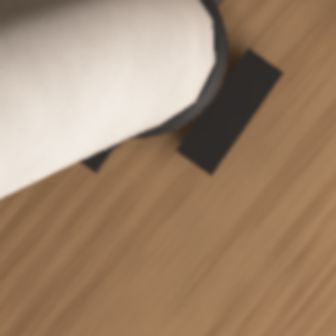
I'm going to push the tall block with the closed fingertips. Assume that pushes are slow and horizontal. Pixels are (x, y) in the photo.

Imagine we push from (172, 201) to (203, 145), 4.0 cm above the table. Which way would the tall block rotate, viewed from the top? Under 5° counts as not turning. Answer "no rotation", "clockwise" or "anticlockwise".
no rotation
